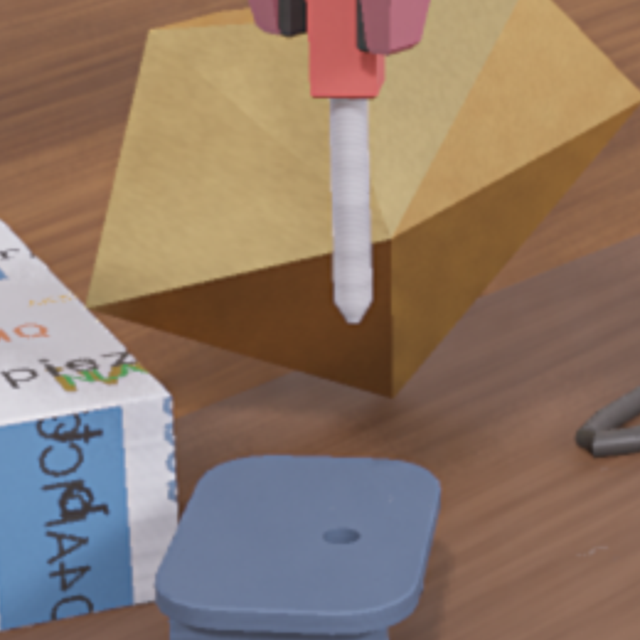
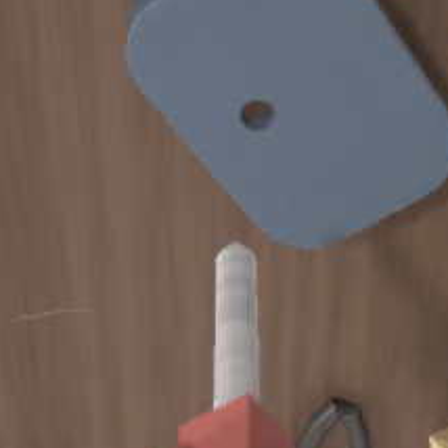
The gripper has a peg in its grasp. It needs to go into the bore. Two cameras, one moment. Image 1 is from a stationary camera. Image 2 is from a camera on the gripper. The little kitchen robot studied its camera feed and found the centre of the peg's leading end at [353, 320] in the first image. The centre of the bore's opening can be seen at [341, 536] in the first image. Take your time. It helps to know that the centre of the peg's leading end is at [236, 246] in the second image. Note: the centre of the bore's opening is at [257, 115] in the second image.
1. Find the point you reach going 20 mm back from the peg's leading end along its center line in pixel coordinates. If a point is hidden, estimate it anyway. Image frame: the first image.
[350, 178]
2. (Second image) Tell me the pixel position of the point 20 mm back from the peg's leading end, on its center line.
[236, 353]
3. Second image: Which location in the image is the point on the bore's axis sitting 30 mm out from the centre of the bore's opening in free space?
[261, 231]
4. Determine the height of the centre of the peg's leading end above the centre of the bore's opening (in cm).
3.33
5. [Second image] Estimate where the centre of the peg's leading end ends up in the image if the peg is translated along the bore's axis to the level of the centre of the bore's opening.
[236, 115]
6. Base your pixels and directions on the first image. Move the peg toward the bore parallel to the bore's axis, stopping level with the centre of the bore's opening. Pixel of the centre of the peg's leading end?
[358, 542]
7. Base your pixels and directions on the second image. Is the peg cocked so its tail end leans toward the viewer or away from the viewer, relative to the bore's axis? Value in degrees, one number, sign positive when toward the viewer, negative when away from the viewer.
0
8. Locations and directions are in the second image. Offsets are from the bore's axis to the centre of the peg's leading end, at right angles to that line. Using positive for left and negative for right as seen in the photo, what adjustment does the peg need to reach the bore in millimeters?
-3.4 mm
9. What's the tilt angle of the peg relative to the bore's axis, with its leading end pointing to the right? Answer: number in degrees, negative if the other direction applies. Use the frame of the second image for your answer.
0
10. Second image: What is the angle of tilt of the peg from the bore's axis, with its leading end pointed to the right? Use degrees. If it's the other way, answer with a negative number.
0
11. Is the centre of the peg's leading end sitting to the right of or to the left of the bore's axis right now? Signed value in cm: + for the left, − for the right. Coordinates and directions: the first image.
-0.24
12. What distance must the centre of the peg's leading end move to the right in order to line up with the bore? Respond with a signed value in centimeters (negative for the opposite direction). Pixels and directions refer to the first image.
-0.24
